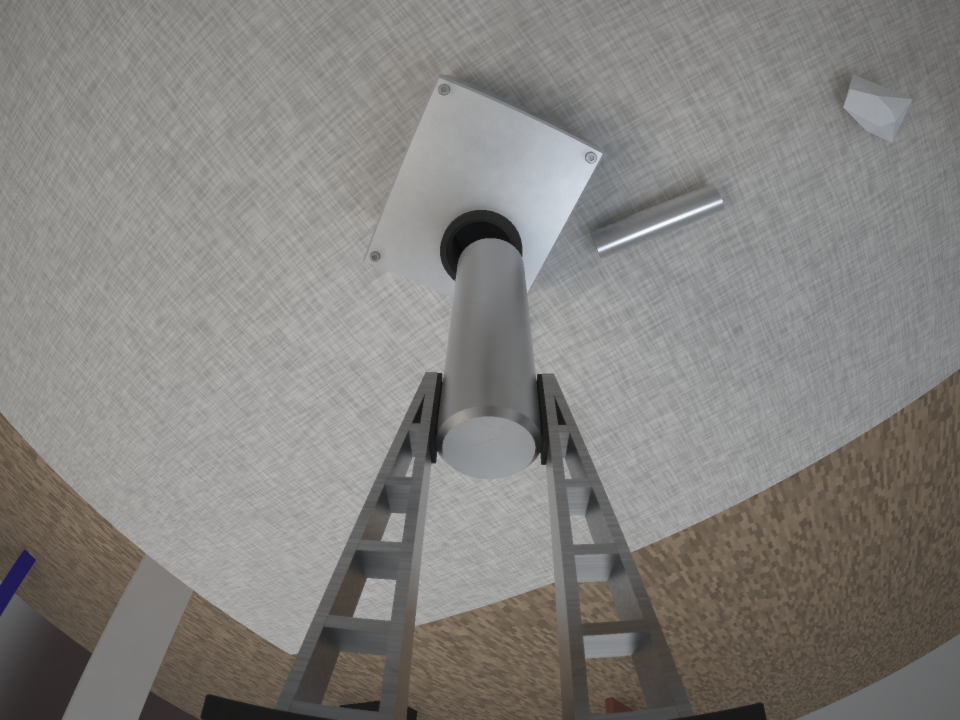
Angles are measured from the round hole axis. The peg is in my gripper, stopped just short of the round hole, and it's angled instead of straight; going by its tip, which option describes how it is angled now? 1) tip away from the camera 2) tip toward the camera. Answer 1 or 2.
2
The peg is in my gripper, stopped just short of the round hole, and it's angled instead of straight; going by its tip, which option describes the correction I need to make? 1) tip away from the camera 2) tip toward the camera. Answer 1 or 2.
1
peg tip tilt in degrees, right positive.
-2
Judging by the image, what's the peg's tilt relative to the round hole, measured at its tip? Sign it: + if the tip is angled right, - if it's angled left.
-2°
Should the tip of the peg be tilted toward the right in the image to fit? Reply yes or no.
yes
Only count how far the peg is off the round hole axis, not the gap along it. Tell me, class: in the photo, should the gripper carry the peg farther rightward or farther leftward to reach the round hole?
It should carry it farther leftward.
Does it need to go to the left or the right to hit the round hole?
left
